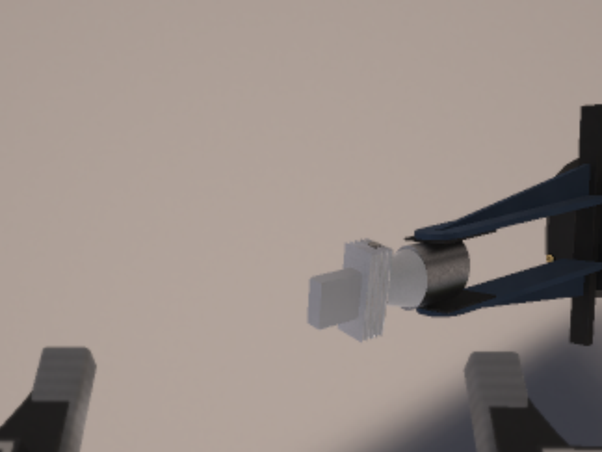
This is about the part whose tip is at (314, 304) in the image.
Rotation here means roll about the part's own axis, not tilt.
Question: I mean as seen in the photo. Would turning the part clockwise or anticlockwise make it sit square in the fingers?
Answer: anticlockwise
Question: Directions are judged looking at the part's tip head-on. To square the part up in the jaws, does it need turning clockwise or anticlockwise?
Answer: anticlockwise
